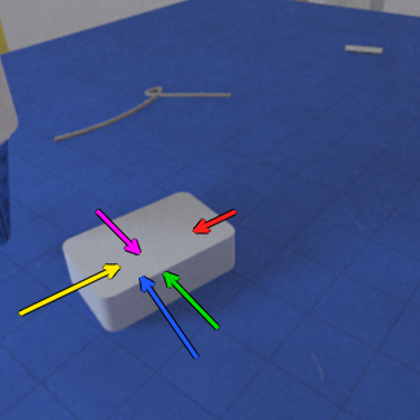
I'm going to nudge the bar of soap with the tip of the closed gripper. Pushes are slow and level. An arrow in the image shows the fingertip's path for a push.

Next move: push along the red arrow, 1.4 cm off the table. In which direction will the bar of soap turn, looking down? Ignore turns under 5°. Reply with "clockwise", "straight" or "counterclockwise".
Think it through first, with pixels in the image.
The push goes from [234, 212] to [196, 230].
In the image, it goes mostly left.
The center of mass is at [151, 254].
The push's line passes through the center of mass.
Pushing left, through the center of mass, slides it with almost no turn.
Answer: straight
